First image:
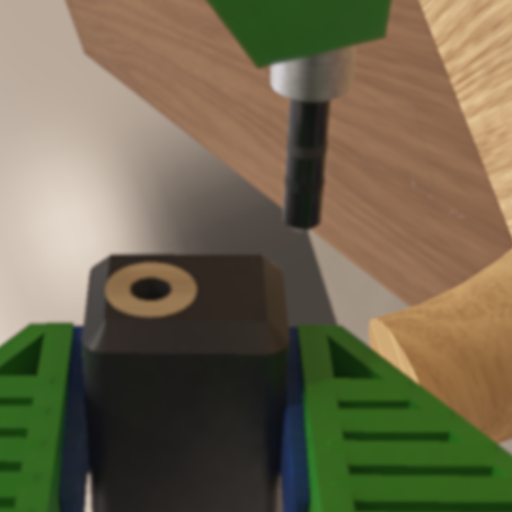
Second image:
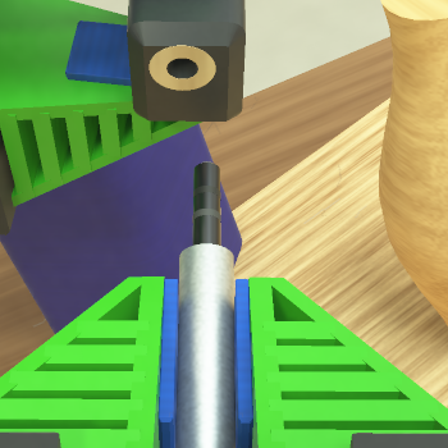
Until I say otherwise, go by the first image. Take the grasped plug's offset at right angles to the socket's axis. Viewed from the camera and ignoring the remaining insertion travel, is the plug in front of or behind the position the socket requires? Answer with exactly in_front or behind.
behind
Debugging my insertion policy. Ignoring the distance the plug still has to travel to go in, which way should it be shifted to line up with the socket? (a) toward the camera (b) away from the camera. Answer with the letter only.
a
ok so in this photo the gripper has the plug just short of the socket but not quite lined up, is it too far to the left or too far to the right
too far to the right
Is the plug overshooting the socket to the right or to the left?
right
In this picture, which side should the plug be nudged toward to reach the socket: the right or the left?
It should be nudged toward the left.
